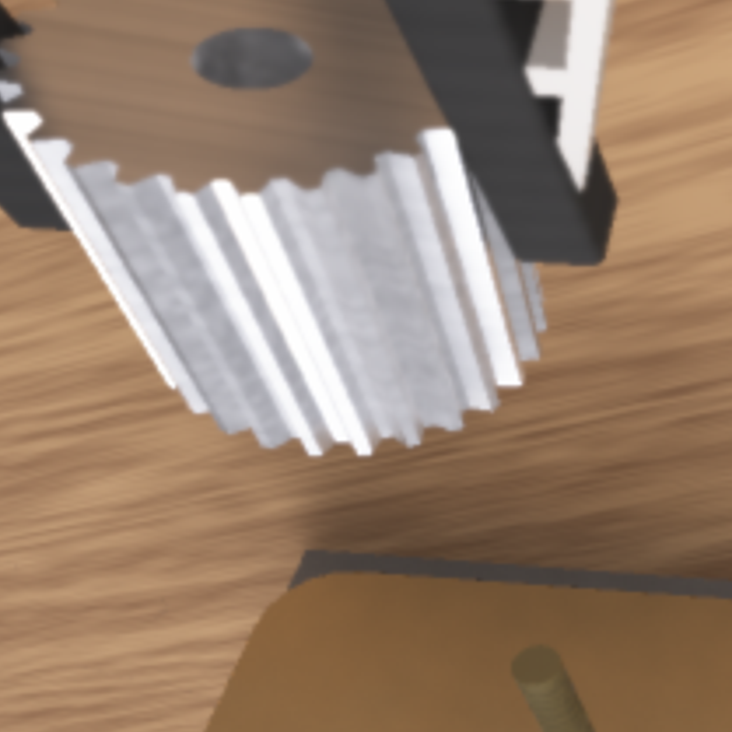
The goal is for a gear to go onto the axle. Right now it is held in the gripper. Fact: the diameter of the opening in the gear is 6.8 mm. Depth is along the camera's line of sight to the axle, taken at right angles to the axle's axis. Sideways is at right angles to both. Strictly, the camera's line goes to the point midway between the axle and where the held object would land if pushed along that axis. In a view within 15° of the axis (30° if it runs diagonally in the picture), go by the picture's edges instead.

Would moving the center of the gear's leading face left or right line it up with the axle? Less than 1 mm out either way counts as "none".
none
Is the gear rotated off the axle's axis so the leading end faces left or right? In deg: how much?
Left, 4°
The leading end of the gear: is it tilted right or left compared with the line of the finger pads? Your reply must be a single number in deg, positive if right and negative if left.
-6
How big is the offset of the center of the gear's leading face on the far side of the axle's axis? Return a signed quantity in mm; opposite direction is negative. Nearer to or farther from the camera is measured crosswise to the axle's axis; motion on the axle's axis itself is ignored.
+2.6
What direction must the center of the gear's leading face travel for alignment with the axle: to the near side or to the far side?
Near side
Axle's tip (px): [536, 664]
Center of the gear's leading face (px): [360, 324]
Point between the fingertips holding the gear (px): [325, 213]
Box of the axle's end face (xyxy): [511, 645, 560, 684]
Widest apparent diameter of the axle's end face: 51 px
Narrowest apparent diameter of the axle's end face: 38 px
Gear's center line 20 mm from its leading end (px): [261, 79]
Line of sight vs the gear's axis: 50°
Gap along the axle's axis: 45.1 mm
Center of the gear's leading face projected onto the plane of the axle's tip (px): [525, 649]
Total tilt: 5°
